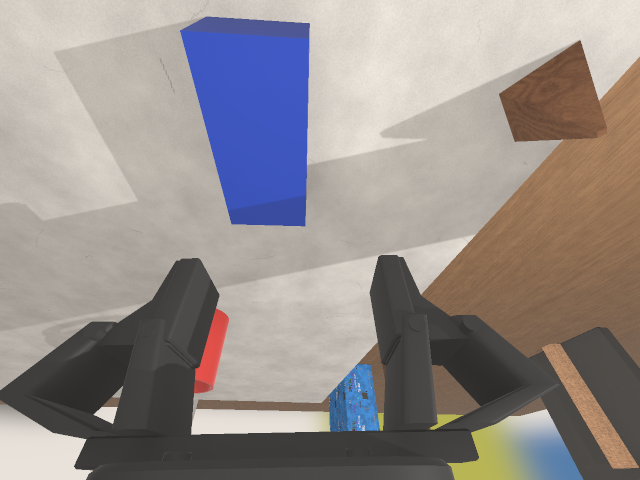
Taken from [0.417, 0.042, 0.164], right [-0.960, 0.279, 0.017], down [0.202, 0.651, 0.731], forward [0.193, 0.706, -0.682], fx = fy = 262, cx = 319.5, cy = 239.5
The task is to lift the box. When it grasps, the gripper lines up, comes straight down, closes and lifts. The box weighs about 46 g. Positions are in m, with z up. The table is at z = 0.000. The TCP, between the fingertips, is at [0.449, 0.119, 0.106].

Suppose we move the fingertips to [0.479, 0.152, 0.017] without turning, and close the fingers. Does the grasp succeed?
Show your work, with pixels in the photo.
Open fingertips: [233, 207] and [319, 206]
Their height above the table: 0.017 m
Way in: clear.
The fingers overlap it by 0.019 m from their tips.
Width at the pads: 0.049 m
Once gripped, the pads press on it head-on.
Weight: about 46 g
Center of mass: [264, 139], 0.048 m horizontally from the middle of where it's gripped
The pads can hold that.
Answer: Yes.

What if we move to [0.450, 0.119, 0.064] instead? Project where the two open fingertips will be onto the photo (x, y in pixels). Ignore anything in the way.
[231, 208] and [356, 206]

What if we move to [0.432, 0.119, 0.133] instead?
[237, 344] and [444, 340]
